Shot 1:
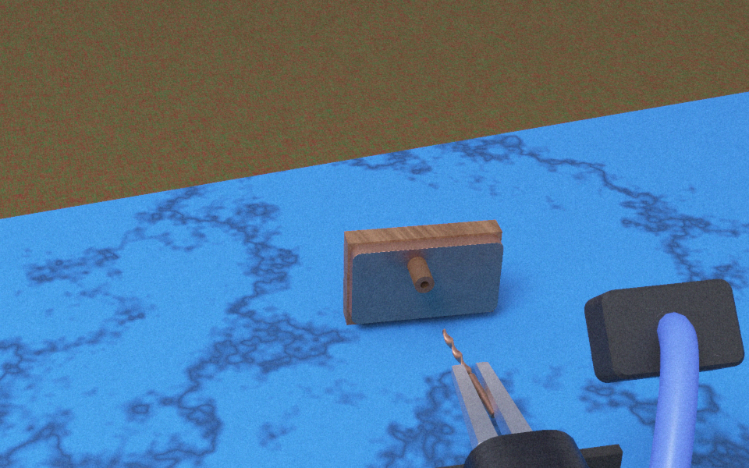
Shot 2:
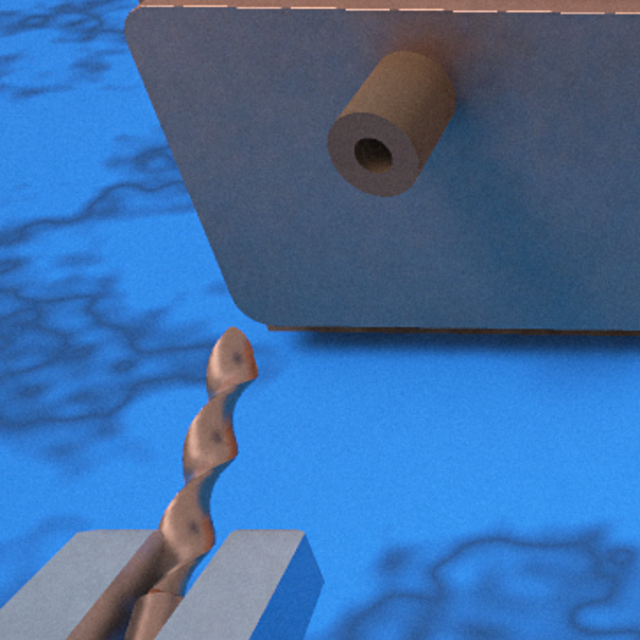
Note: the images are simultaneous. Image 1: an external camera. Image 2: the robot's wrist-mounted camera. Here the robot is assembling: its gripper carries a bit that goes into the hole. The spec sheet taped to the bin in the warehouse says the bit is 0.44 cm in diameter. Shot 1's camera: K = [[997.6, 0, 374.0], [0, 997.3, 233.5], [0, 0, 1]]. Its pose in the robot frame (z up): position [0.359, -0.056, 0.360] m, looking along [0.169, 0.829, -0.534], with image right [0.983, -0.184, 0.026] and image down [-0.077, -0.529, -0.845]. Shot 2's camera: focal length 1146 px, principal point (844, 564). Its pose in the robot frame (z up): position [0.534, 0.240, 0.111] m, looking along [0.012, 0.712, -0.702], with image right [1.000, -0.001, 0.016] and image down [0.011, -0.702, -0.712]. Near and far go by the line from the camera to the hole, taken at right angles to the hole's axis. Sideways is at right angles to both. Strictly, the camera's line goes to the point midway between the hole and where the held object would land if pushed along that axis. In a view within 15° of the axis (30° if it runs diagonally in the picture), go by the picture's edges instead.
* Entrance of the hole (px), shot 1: (424, 284)
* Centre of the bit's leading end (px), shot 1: (444, 331)
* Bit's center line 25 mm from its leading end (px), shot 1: (463, 364)
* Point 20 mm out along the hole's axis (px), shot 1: (433, 306)
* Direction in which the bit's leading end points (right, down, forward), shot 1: [-0.34, -0.58, 0.74]
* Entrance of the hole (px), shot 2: (373, 155)
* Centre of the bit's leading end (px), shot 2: (240, 344)
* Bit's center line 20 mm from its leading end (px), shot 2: (200, 488)
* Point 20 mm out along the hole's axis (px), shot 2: (321, 234)
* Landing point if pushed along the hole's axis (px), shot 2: (371, 147)
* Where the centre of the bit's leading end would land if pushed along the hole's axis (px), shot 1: (424, 283)
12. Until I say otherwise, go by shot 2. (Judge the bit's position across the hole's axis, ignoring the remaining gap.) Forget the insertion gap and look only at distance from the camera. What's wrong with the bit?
Too close to the camera.
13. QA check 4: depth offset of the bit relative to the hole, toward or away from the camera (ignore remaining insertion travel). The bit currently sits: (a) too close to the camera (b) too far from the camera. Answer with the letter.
a
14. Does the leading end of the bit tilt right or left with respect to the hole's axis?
Left
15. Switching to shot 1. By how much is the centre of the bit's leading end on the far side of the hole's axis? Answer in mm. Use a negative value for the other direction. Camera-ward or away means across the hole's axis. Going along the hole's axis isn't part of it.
-1.0
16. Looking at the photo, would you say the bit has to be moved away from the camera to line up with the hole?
Yes
